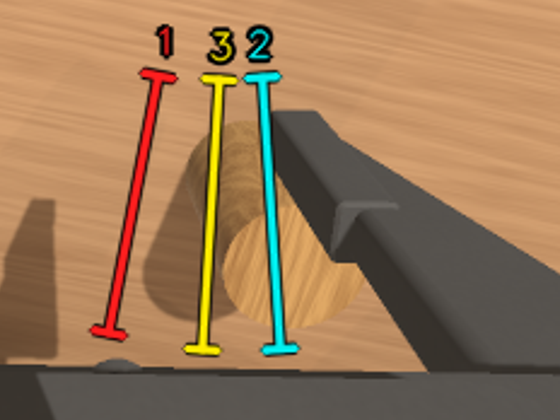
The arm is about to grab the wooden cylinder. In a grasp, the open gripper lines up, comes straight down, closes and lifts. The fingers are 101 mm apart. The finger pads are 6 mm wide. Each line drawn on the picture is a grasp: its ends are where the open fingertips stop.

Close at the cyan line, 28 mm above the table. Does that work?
Yes.
